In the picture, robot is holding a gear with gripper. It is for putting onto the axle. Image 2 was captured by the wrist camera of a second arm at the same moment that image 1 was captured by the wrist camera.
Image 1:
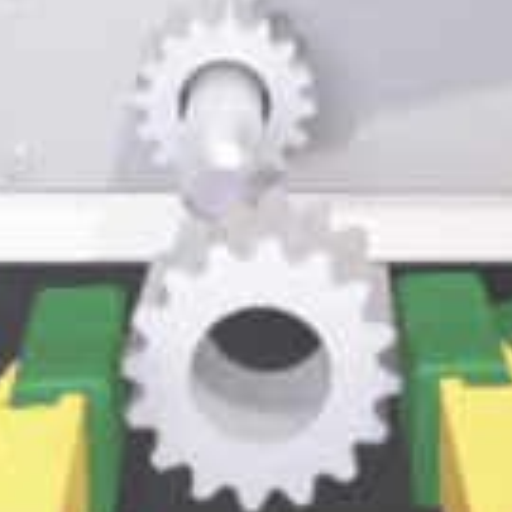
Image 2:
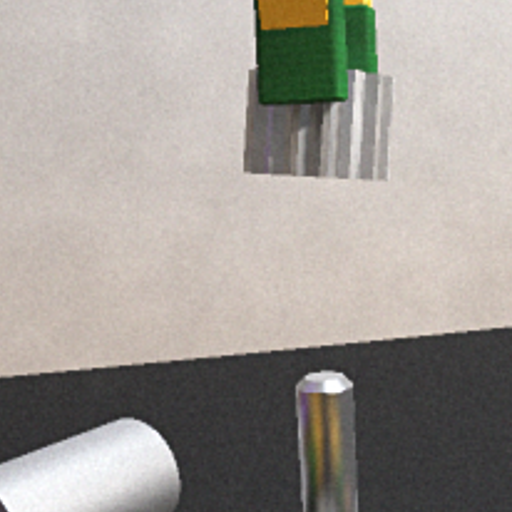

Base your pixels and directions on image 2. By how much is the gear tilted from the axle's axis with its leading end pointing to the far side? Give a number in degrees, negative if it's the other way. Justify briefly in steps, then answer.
If it were straight, the gear would be seen about 88° from end-on
It's seen about 89° from end-on
Its back end leans 89 - 88 = 1° to the far side, so its leading end points to the near side
Answer: -1
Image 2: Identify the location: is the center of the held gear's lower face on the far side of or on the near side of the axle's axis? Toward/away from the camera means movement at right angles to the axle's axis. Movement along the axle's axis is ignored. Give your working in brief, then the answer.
Image 2: leading end at (315, 176), axle at (323, 376)
Image 1: leading end at (268, 309), axle at (221, 191)
Let g be the gap along the axis, d the offset away from image 2's camera, and s the offset to the right in image 2
s ≈ 0.3 mm
In image 2 it looks 33.8 mm out along the axis: 0.97 g + 0.25 d = 33.8
In image 1 it looks 5.1 mm across the axis (right is positive): -0.96 d - 0.27 s = 5.1
Solving: g = 36.2 mm, d = -5.4 mm
Answer: near side
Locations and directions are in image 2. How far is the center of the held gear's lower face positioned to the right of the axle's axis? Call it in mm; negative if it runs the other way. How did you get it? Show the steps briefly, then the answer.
Leading end at (315, 176), axle at (323, 376)
Gap along the axis ≈ 36.3 mm
Pushed straight on, it lands at (326, 383)
Its miss has a component of 1.9 px right
Scale that way ≈ 5.6 px/mm
Offset = 1.9 / 5.6 = 0.3 mm
Answer: +0.3
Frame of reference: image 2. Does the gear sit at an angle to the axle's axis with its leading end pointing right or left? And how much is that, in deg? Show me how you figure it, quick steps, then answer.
Leading end at (315, 176)
10 mm back along its center line: (319, 117)
If it were straight, that would be at (313, 117)
The difference has a component of 6.2 px right
At about 5.91 px/mm, that's 6.2 / 5.91 = 1.0 mm
Its back end leans asin(1.0 / 10) = 6° that way, so its leading end points left
Answer: 6° left
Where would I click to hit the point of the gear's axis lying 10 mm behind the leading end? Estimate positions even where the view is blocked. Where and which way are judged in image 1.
(264, 345)
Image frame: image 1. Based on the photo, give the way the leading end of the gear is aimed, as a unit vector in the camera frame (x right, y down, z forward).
[-0.02, -0.07, 1.00]
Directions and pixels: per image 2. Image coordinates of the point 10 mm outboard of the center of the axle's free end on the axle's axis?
(321, 322)
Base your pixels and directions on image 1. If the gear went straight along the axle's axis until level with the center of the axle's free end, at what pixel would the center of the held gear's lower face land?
(264, 178)
